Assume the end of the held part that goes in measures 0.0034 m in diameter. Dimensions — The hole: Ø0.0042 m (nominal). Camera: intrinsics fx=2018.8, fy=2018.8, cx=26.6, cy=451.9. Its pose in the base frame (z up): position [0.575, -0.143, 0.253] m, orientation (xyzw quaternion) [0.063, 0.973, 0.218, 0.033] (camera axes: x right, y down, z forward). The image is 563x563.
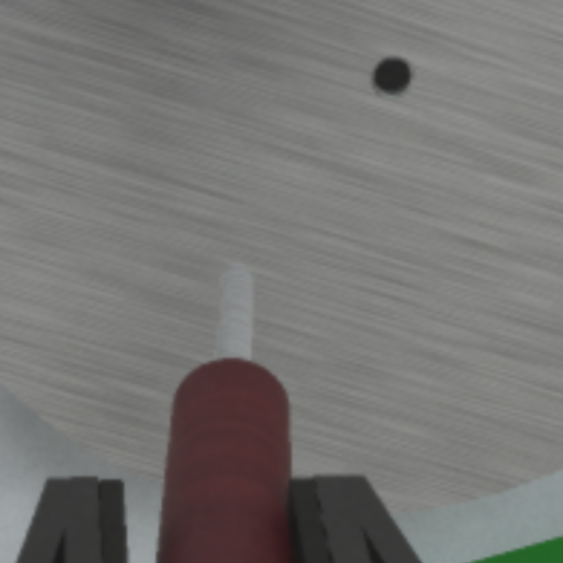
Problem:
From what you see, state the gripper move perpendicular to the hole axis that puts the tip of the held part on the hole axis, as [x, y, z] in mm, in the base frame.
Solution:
[-20.2, -10.0, 0.0]
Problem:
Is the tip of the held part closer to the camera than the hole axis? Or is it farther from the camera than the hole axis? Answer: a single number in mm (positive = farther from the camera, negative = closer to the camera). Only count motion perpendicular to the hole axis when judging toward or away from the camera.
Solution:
5.7
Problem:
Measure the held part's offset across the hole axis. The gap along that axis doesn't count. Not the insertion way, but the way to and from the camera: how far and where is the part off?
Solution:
5.7 mm too far from the camera
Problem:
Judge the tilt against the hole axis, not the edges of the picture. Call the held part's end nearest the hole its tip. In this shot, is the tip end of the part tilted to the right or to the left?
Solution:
It's tilted to the right.
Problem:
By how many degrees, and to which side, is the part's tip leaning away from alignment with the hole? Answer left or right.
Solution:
4 degrees, right
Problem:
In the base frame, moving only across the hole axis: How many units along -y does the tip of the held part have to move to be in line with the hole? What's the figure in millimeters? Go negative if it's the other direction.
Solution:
10.0
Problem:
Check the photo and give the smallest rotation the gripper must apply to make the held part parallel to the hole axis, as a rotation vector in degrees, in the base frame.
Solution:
[0, -4, 0]
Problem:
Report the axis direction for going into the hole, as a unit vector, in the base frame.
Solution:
[0.00, 0.00, -1.00]
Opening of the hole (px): (393, 77)
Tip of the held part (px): (237, 264)
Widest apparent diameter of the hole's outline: 38 px
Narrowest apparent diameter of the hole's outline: 35 px
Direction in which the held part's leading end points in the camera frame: [0.11, -0.44, 0.89]
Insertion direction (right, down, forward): [0.04, -0.43, 0.90]
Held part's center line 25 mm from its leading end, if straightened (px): (252, 356)
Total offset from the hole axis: 22.5 mm
